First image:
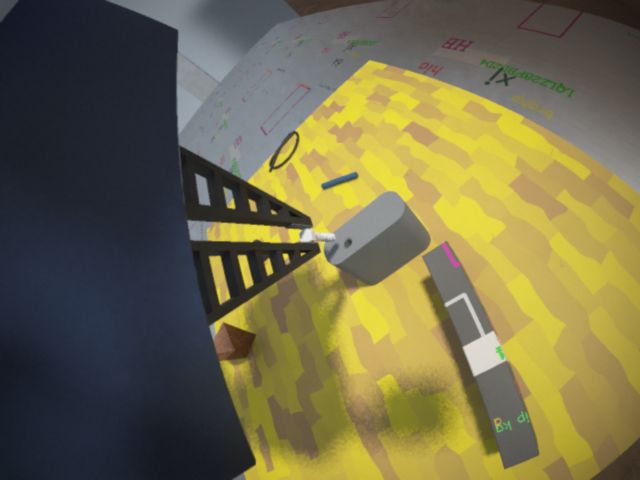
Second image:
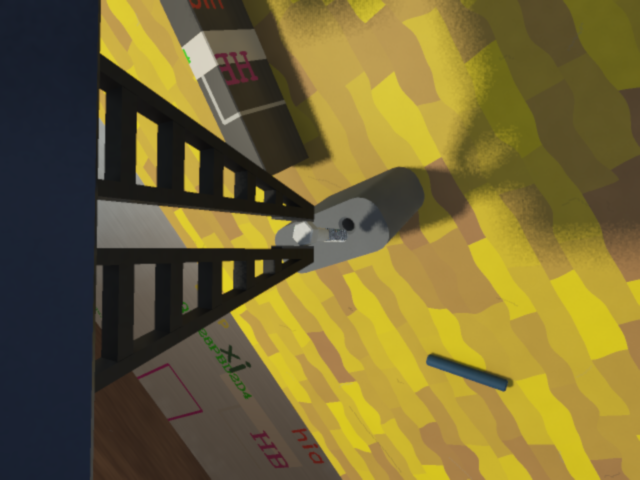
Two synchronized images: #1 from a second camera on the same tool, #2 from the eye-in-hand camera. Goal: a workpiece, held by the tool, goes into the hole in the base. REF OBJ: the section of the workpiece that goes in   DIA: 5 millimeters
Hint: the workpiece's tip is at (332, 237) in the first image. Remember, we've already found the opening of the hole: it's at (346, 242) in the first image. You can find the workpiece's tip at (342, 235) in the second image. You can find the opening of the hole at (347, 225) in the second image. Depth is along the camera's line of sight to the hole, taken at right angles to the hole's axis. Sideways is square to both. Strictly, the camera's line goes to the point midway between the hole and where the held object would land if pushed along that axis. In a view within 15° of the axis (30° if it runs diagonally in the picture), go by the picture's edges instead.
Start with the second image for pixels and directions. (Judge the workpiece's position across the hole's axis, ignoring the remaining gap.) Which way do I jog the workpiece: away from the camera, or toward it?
away
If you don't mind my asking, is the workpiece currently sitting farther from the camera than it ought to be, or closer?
closer
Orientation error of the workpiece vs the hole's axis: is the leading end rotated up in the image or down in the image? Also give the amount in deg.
down, 21 degrees
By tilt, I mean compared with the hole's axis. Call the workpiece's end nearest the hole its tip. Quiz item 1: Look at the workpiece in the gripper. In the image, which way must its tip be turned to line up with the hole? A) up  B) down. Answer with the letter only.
A
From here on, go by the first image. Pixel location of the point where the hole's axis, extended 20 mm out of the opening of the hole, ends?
(326, 228)
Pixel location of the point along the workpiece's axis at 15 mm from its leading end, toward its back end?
(317, 237)
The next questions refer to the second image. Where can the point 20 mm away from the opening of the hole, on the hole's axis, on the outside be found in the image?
(323, 245)
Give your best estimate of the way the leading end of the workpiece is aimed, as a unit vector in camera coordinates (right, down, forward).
[0.55, 0.02, 0.83]
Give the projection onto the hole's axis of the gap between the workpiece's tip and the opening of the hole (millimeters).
11 mm
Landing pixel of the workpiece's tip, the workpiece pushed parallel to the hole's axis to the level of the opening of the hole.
(354, 225)
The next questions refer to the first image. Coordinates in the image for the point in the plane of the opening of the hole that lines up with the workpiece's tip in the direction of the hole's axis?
(342, 244)
